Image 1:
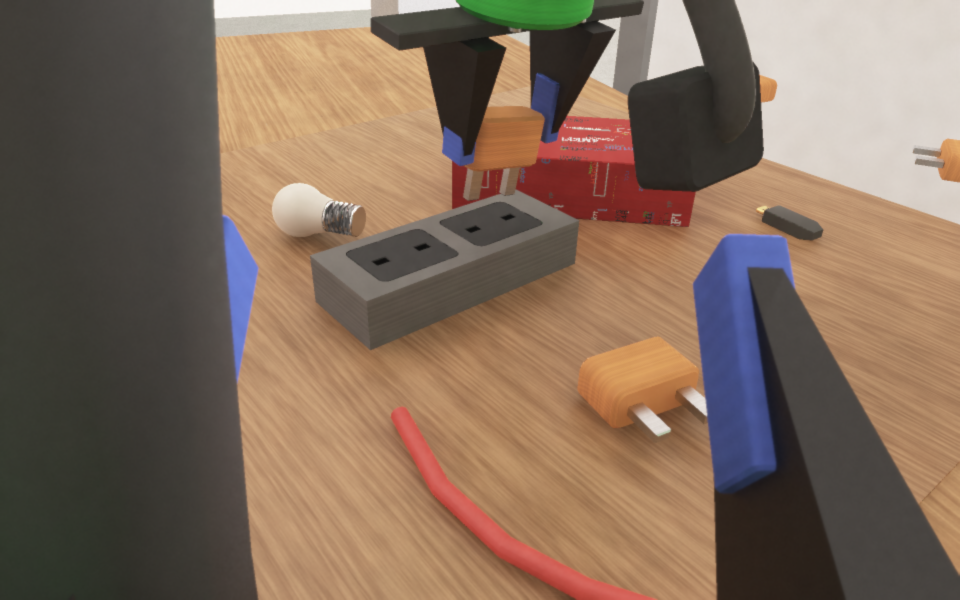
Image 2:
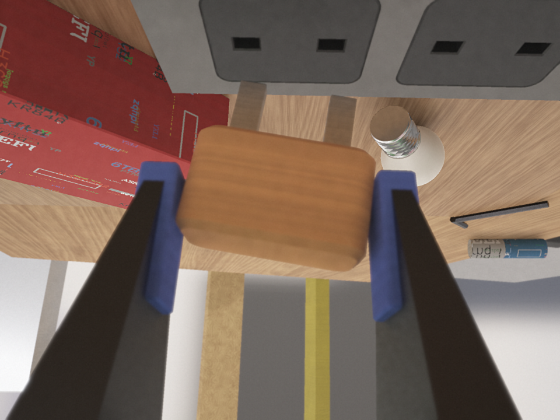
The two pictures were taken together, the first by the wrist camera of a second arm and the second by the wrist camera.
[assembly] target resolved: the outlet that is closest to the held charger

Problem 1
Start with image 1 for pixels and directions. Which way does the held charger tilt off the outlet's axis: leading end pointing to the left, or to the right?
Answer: Left
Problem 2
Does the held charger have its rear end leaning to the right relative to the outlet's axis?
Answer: Yes
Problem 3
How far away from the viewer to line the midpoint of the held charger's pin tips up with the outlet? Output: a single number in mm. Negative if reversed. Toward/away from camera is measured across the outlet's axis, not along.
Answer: 2.6
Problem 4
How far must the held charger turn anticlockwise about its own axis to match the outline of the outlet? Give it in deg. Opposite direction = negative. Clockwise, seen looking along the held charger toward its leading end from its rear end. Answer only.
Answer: 1
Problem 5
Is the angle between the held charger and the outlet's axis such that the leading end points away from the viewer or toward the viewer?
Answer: Toward
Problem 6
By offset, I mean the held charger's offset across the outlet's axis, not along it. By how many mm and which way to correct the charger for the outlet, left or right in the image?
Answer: 1.3 mm right
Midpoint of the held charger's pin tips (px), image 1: (489, 196)
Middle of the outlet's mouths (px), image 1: (491, 222)
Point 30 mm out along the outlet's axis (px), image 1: (492, 164)
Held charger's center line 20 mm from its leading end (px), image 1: (496, 156)
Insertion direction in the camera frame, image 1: [-0.02, 0.84, 0.54]
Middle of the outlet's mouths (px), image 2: (288, 45)
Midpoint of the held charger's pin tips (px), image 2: (298, 93)
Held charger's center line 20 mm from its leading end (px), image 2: (284, 165)
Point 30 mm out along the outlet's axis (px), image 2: (286, 150)
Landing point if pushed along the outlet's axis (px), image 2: (299, 42)
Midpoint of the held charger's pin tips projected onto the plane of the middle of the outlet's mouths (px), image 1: (488, 224)
